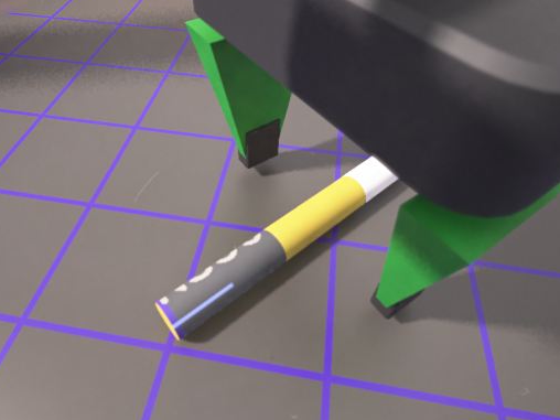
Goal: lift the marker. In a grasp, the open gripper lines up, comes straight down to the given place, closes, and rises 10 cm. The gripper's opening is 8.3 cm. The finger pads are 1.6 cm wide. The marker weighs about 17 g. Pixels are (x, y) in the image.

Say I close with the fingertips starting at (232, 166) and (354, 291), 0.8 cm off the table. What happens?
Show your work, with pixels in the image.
Way in: clear.
The fingers overlap it by 0.8 cm from their tips.
Width at the pads: 1.5 cm
Once gripped, the pads press on it head-on.
Weight: about 17 g
Center of mass: (306, 222), 0.7 cm horizontally from the middle of where it's gripped
The pads can hold that.
Answer: It's held firmly, and lifts cleanly.
